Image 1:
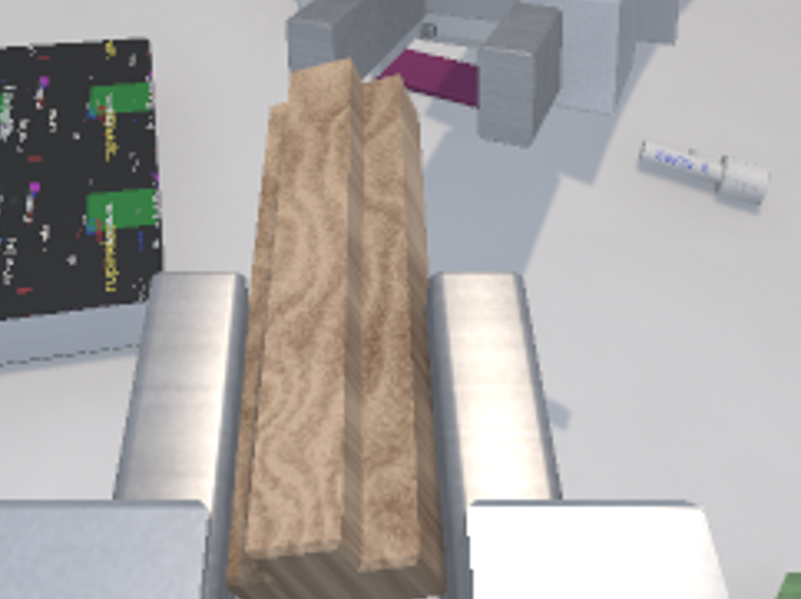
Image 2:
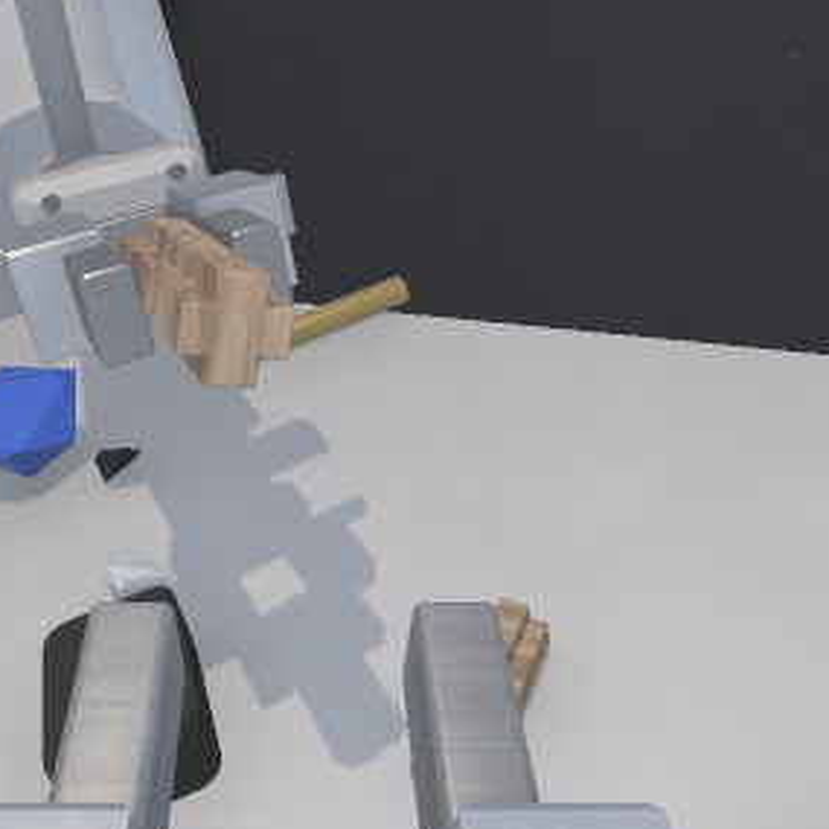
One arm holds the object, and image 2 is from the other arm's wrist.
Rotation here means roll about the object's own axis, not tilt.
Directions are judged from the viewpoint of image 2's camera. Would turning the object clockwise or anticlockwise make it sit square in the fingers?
Anticlockwise

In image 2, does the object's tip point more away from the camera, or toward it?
Toward
